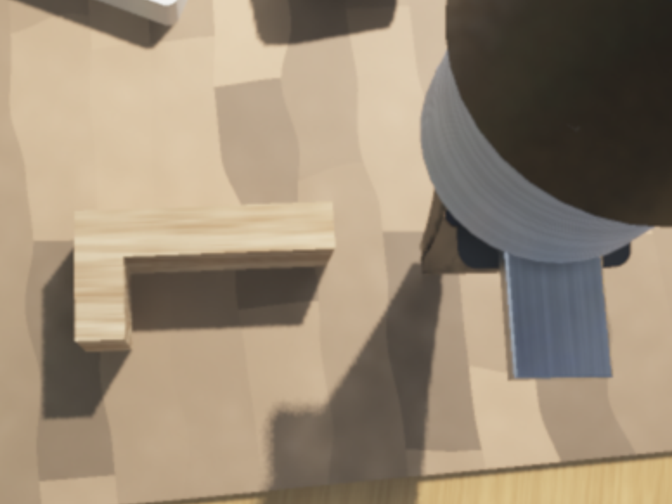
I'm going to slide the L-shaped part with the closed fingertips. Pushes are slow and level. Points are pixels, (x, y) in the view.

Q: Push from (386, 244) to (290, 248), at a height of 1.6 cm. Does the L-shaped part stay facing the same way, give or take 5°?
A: Yes.
